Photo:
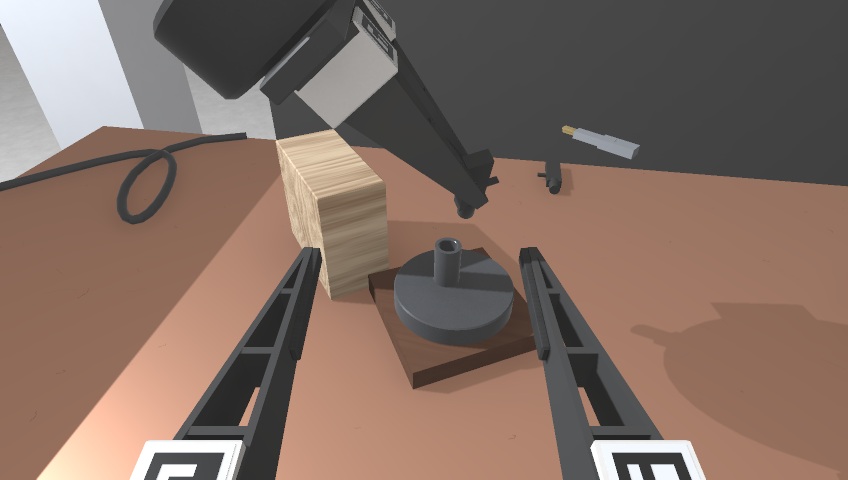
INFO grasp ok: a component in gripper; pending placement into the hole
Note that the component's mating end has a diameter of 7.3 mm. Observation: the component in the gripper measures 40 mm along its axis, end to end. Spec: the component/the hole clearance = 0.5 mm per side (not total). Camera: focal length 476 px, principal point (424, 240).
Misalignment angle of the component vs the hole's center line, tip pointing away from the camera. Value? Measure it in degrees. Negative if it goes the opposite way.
29

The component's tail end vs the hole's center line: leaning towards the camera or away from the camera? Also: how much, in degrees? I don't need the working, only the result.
towards, 29°

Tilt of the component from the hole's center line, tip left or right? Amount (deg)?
left, 4°

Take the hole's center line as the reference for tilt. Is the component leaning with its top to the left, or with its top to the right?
Top to the right

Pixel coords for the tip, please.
(465, 211)

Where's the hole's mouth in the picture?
(448, 245)

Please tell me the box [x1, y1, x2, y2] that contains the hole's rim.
[439, 239, 457, 251]

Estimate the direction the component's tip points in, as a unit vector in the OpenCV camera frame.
[-0.03, 0.41, 0.91]

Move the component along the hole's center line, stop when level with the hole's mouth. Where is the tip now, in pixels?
(462, 247)
